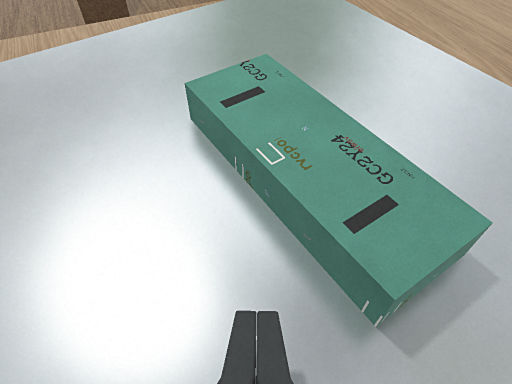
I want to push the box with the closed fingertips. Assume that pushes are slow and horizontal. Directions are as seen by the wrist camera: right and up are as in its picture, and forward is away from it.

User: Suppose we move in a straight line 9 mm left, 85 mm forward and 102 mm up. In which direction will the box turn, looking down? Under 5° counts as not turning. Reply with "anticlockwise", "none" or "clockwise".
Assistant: clockwise
